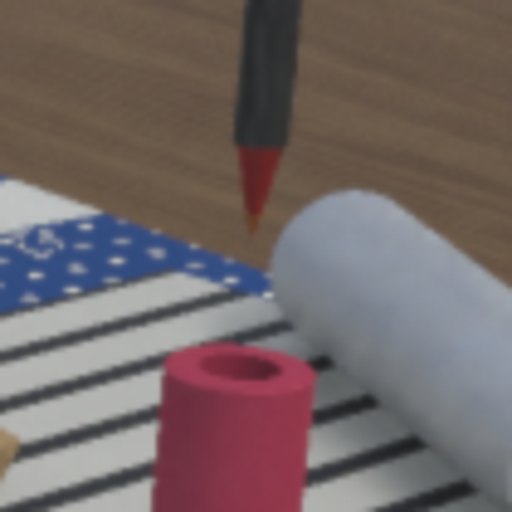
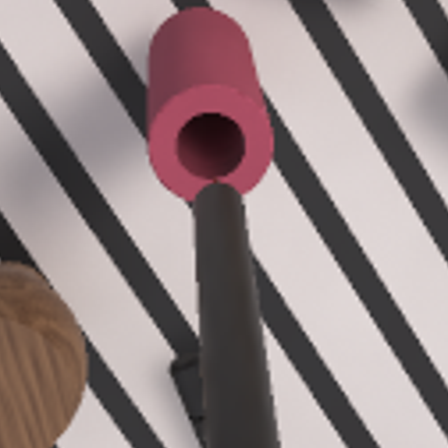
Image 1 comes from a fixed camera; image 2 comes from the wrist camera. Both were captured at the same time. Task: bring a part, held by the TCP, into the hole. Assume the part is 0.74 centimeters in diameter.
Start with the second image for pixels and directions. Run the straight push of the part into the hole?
Yes. It's lined up and straight, so slide it straight in.
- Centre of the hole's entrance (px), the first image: [239, 367]
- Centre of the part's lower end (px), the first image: [251, 235]
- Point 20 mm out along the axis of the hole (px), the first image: [253, 225]
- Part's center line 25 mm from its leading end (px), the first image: [269, 53]
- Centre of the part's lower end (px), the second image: [215, 180]
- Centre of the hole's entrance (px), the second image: [210, 146]
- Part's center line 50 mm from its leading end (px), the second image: [227, 299]
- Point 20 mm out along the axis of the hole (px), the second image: [215, 182]
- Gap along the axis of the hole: 18.6 mm
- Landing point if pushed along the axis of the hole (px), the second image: [211, 147]
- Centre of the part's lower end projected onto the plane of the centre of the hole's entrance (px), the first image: [238, 367]
